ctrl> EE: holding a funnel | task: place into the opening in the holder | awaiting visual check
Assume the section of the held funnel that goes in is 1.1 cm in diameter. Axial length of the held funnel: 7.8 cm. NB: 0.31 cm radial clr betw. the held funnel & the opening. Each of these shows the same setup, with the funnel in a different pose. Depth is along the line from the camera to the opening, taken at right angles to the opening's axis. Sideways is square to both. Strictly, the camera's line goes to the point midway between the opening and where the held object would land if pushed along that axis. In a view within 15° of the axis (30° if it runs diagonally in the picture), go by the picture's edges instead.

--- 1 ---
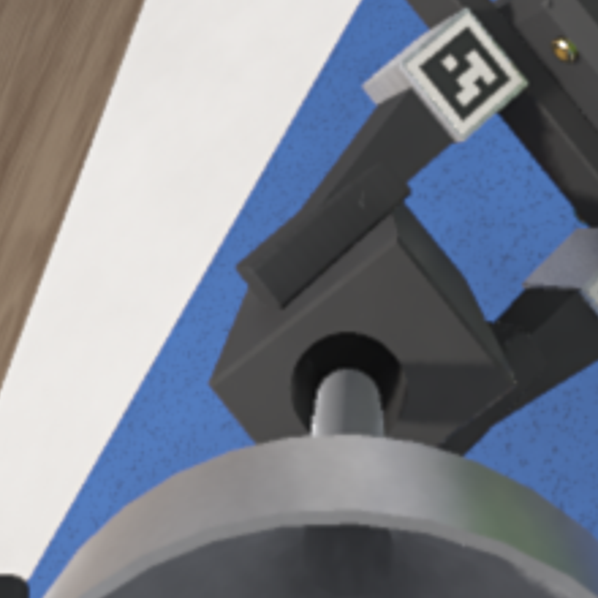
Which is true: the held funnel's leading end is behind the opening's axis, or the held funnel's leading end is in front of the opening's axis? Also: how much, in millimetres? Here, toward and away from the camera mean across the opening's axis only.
0.0 mm
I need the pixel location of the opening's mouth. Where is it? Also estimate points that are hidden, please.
[348, 389]
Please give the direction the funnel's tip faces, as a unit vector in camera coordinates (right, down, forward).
[0.05, -0.02, 1.00]

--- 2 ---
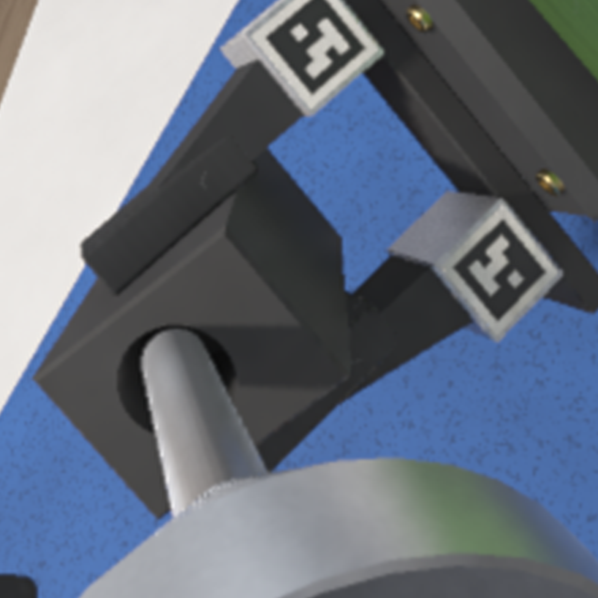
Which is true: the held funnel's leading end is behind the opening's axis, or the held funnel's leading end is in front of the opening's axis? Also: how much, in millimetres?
In front, 4.0 mm
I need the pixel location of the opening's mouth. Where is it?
[176, 382]
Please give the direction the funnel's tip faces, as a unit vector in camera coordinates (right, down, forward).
[-0.29, -0.13, 0.95]

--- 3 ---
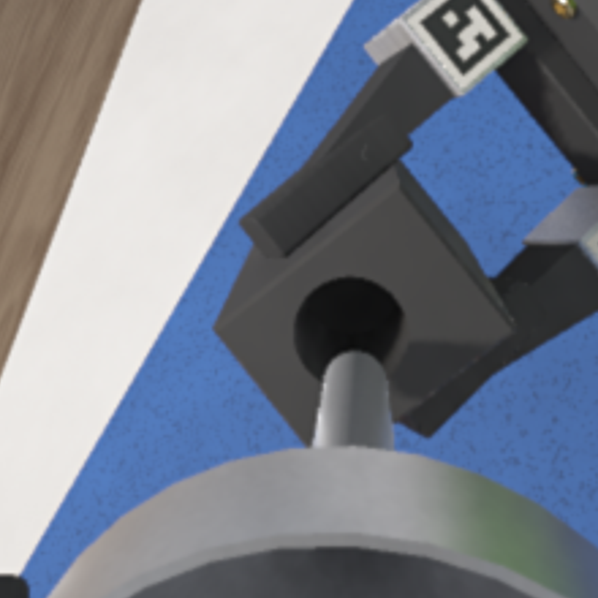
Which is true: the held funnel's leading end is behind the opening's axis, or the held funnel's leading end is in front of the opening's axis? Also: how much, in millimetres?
Behind, 5.0 mm
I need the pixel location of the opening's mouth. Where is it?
[350, 333]
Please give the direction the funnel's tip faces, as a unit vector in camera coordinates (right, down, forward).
[0.07, -0.06, 1.00]

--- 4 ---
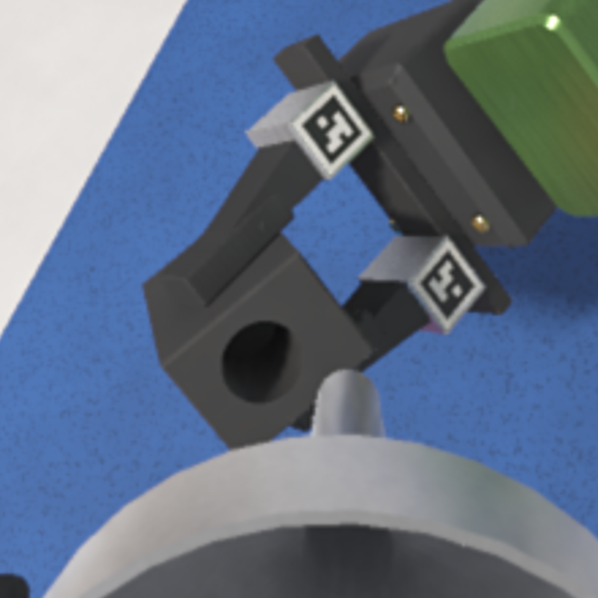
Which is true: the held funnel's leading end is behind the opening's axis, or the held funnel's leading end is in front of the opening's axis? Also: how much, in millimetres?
In front, 13.0 mm
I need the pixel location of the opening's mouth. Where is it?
[262, 362]
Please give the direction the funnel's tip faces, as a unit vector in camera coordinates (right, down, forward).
[0.05, -0.02, 1.00]

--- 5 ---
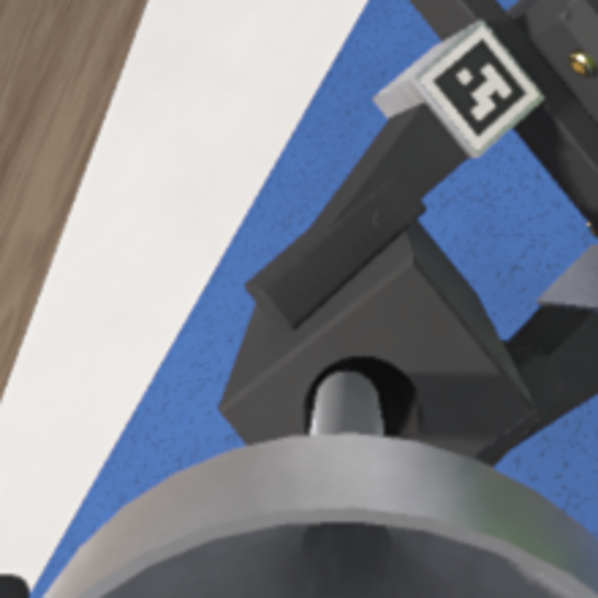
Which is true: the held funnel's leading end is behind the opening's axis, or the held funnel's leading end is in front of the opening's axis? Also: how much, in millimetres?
In front, 1.9 mm
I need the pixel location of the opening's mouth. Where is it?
[362, 415]
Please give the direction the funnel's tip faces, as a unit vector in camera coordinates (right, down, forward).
[0.05, -0.01, 1.00]

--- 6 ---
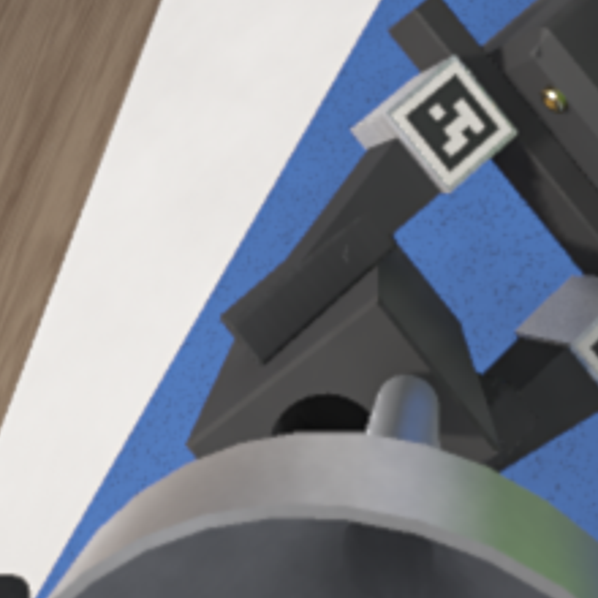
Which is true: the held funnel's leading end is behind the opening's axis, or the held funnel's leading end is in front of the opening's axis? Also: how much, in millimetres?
In front, 7.9 mm
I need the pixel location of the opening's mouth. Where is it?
[327, 452]
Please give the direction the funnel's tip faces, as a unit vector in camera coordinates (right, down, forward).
[0.17, -0.01, 0.99]

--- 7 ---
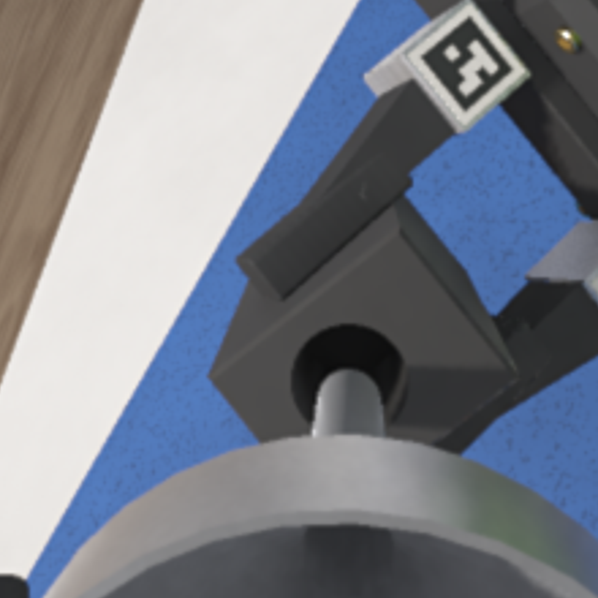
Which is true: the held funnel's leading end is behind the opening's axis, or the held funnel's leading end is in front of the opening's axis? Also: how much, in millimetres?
Behind, 1.7 mm
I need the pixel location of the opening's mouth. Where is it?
[349, 382]
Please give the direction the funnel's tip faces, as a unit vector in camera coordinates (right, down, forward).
[0.05, -0.02, 1.00]

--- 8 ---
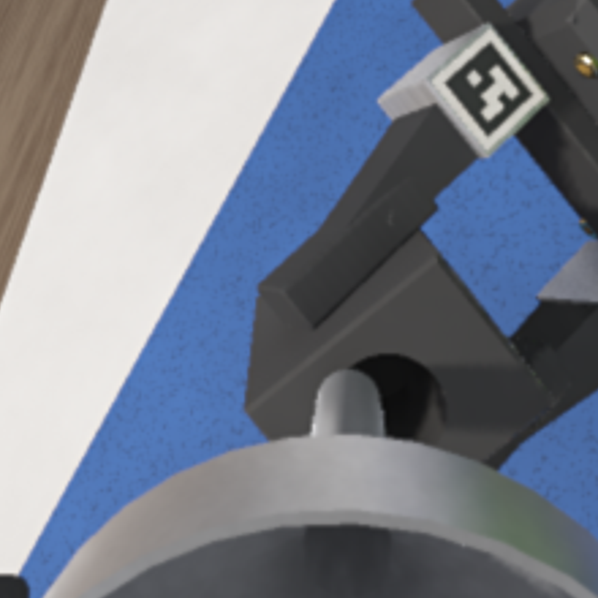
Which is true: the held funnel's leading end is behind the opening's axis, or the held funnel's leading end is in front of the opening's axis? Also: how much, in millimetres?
In front, 3.7 mm
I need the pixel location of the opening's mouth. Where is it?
[388, 412]
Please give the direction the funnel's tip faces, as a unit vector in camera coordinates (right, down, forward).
[0.05, -0.02, 1.00]
